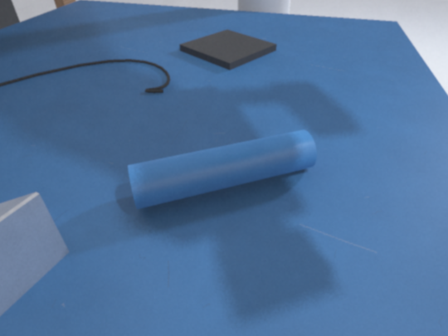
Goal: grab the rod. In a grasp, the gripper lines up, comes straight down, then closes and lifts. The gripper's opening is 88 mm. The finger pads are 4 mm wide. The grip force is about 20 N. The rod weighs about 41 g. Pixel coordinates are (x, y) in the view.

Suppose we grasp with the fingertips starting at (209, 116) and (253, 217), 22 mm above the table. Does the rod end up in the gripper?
No.
